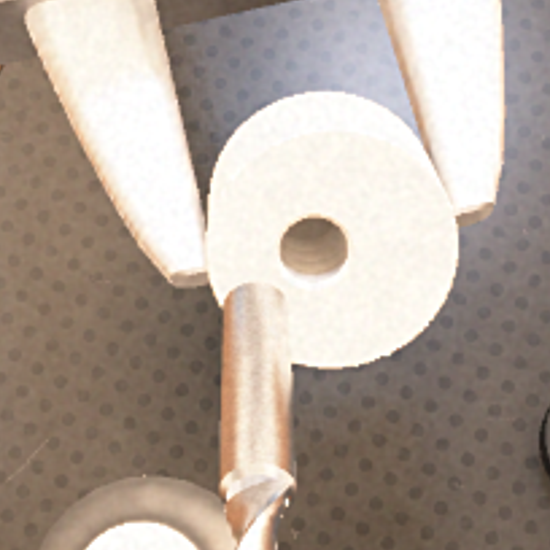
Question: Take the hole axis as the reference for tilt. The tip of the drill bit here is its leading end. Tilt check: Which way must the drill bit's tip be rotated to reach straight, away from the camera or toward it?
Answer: The tip must be rotated 16.6° away from the camera.

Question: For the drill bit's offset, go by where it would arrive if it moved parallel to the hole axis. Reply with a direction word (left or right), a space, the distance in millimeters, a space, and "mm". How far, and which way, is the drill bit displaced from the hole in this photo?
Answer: left 9.9 mm

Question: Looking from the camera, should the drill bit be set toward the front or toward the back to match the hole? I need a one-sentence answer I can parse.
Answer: It should be set toward the front.

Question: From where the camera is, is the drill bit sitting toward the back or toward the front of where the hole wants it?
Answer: back

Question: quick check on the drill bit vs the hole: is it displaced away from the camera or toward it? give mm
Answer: away from the camera, 5.0 mm

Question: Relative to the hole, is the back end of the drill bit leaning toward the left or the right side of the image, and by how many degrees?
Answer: Toward the left side, 1.9 degrees

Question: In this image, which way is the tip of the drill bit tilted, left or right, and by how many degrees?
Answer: Right, 1.9 degrees

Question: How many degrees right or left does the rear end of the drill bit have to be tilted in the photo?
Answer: 1.9° right.
